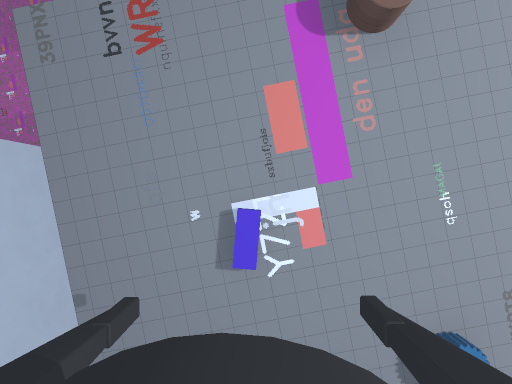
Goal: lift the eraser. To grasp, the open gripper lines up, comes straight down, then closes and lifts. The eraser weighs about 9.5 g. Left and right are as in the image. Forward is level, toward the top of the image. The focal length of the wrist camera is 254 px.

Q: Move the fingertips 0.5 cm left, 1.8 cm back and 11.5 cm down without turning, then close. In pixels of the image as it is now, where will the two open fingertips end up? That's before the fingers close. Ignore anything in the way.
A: (194, 265) and (301, 264)

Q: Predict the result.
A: It's held firmly, and lifts cleanly.

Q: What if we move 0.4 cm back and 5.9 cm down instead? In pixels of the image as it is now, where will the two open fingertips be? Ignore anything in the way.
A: (181, 270) and (323, 269)

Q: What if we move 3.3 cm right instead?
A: (216, 307) and (437, 305)

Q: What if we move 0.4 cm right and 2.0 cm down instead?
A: (166, 288) and (351, 286)
